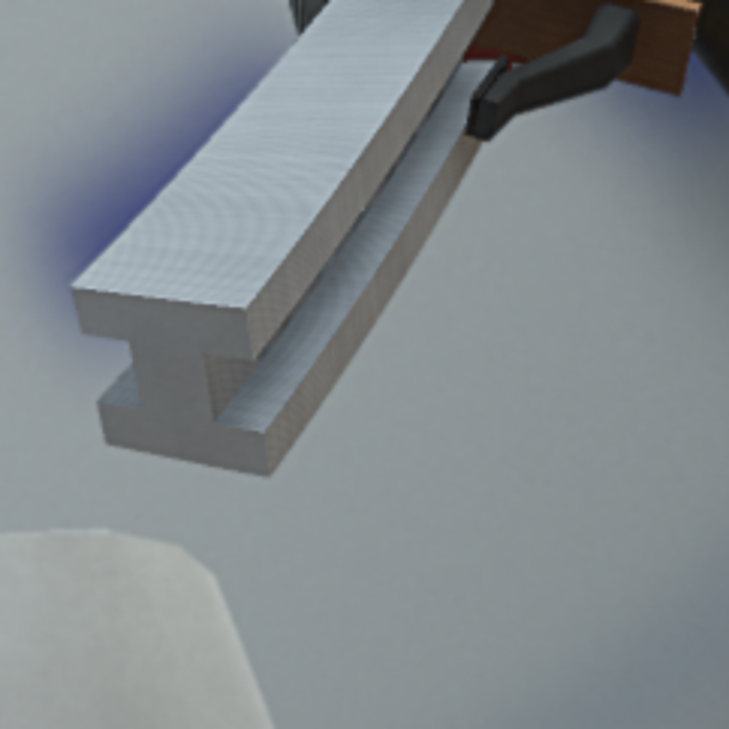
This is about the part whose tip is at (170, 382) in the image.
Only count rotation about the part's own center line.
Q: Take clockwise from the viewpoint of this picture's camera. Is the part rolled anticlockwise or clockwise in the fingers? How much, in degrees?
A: anticlockwise, 15.7°
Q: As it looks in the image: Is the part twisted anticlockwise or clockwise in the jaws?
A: anticlockwise
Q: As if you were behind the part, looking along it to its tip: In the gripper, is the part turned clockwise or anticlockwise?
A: clockwise
